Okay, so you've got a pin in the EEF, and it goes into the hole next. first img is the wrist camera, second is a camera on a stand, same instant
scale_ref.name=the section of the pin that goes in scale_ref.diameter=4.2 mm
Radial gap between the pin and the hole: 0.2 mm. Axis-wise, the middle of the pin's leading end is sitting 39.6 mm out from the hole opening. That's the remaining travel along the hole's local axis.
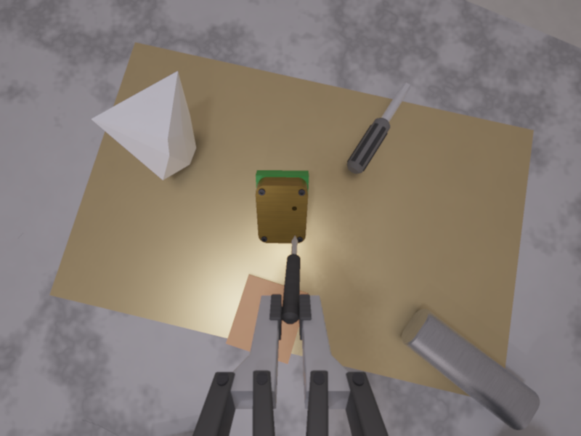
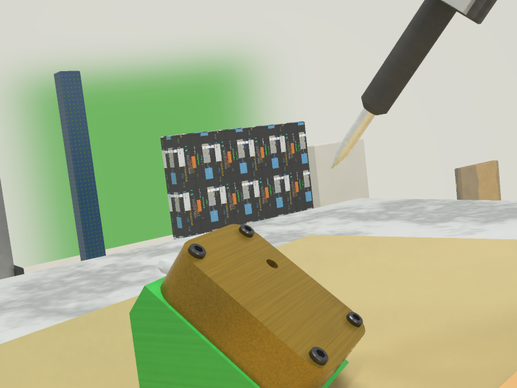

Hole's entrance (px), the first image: (294,208)
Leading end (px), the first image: (295,235)
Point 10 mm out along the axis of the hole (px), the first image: (294,214)
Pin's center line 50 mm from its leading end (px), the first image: (291,291)
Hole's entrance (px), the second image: (272,263)
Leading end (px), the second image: (331,168)
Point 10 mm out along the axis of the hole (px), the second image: (286,241)
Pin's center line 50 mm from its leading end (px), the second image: (425,27)
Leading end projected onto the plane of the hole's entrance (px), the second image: (270,262)
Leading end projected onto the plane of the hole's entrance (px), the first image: (294,207)
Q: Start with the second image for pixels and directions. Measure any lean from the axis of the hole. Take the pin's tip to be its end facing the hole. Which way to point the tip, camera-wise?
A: Toward the camera.
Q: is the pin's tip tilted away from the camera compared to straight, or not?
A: yes
